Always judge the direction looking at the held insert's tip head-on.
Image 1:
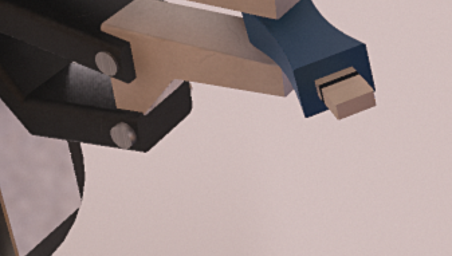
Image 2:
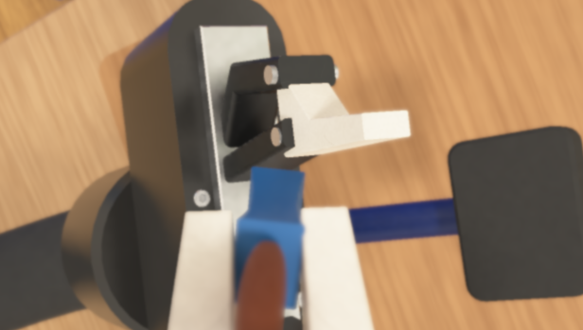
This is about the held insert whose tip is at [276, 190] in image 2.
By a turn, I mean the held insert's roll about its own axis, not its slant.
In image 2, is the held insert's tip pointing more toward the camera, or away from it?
Away
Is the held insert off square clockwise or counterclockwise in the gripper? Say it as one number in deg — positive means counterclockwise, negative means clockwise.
7
